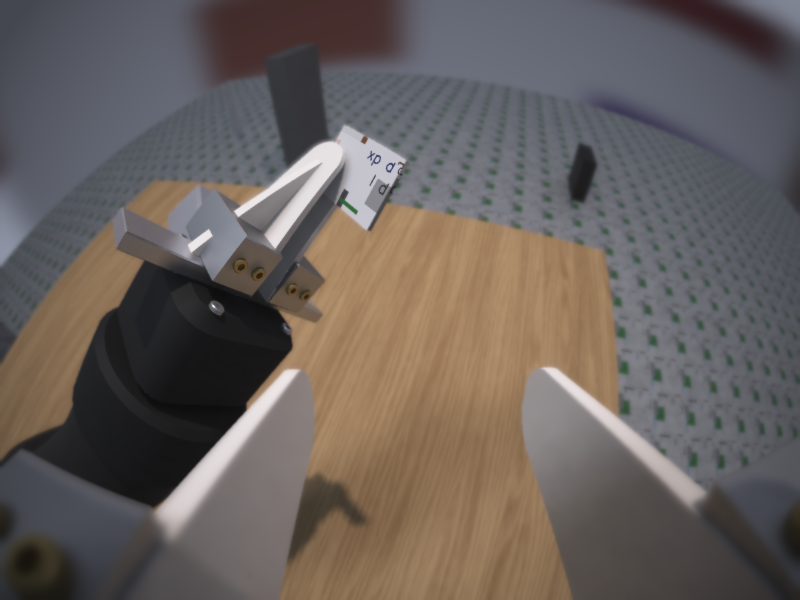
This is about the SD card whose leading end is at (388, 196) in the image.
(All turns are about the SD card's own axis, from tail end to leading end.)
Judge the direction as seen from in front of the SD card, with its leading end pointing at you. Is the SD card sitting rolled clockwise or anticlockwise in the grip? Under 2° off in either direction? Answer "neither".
Anticlockwise
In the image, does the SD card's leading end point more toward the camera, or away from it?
Toward
